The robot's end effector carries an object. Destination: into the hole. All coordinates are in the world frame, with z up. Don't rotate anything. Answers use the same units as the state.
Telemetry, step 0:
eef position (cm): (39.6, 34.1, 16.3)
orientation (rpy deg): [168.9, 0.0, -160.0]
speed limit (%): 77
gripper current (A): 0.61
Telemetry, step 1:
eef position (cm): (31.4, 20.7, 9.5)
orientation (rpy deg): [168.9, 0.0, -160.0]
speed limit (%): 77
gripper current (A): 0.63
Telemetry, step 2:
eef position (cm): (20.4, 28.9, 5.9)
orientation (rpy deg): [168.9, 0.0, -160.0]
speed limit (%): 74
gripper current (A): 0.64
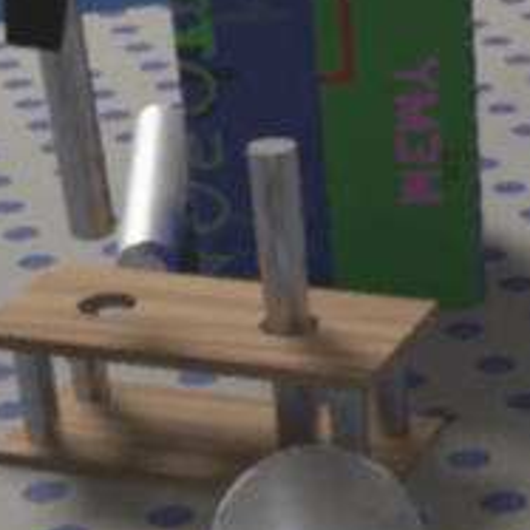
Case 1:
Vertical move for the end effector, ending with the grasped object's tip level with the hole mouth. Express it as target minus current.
(0.0, 0.0, -1.1)
